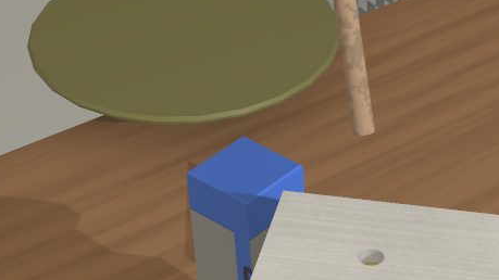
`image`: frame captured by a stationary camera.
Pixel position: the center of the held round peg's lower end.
(364, 132)
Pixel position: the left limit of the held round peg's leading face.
(353, 133)
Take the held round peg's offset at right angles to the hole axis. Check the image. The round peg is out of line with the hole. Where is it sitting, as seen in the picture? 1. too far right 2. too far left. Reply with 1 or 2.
2
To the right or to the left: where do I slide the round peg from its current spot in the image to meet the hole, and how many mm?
To the right, 1.3 mm
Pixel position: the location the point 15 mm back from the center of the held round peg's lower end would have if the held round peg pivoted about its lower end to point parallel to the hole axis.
(363, 68)
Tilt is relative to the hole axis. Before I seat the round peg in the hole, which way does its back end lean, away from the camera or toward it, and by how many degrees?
Away from the camera, by 20 degrees.
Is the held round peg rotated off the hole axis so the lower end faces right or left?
right
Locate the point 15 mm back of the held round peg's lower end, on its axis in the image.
(353, 58)
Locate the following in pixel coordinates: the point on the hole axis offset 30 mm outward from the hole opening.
(370, 142)
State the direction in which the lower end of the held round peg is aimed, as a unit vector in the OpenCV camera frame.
[0.11, 0.92, 0.38]
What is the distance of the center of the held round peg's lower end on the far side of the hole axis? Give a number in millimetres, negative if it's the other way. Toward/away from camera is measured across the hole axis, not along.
1.1
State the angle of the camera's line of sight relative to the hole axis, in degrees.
50
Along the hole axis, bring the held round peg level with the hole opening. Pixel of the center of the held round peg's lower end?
(365, 253)
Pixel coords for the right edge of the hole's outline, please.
(384, 257)
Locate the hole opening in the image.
(371, 257)
